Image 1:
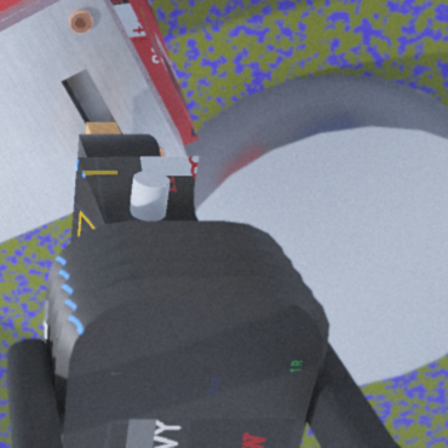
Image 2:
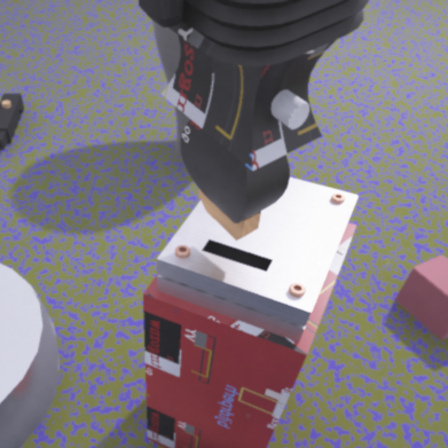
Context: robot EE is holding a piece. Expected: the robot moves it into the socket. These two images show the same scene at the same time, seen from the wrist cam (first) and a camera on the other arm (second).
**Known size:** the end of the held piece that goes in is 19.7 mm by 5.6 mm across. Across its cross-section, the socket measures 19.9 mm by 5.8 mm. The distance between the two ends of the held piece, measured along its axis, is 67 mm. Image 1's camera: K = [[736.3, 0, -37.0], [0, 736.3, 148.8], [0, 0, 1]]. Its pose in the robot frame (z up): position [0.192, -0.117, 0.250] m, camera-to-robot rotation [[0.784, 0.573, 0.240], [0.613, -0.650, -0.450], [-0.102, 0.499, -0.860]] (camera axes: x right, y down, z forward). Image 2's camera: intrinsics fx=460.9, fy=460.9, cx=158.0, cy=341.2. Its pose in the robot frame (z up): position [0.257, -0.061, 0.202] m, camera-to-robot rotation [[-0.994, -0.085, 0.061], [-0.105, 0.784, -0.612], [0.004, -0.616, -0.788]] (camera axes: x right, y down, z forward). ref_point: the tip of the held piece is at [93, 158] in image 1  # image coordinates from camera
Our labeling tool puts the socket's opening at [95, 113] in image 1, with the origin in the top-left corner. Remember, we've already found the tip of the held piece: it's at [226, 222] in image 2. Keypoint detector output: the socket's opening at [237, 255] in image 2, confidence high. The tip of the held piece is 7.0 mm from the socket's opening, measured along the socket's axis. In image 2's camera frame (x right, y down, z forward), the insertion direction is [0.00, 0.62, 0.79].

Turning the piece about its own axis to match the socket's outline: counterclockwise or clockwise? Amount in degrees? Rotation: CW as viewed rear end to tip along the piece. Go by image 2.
31° counterclockwise
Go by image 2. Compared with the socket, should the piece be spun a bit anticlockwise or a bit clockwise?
anticlockwise
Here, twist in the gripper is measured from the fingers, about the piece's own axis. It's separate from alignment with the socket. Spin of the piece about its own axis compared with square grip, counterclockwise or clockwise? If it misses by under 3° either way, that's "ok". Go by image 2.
ok
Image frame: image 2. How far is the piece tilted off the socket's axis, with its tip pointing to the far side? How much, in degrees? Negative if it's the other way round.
7
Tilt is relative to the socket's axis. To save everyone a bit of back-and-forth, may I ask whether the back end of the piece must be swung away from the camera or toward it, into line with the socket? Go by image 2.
Away
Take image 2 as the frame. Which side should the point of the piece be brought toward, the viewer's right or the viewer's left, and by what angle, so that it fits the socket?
The viewer's left, 2°
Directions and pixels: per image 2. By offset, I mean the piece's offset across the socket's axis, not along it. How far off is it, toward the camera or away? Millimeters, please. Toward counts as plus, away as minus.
-5 mm
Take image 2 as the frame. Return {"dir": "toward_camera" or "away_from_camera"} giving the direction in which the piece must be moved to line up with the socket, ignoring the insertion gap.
{"dir": "toward_camera"}
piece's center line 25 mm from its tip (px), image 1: [117, 224]
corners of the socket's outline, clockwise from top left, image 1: [60, 81], [86, 68], [129, 145], [104, 156]
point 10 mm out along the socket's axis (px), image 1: [98, 137]
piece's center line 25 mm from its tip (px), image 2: [234, 144]
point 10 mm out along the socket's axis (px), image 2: [242, 226]
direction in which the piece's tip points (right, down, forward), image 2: [0.05, 0.52, 0.85]
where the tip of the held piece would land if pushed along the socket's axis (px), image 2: [223, 242]
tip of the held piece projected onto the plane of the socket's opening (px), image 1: [92, 141]
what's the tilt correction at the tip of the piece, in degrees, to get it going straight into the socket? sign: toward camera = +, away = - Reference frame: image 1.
+3°
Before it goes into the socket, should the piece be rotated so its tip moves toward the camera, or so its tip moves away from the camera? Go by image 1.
It should be rotated so its tip moves toward the camera.
